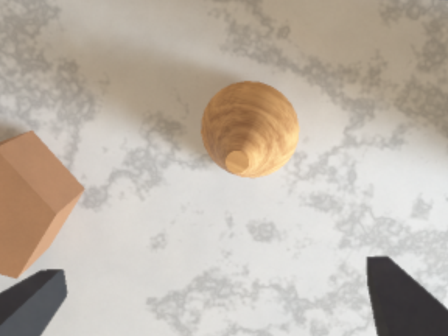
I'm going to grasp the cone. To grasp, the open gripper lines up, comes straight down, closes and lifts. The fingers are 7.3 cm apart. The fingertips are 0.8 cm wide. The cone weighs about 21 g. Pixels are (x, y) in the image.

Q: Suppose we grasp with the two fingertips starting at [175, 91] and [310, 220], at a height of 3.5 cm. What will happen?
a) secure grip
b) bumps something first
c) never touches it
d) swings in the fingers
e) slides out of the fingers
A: a
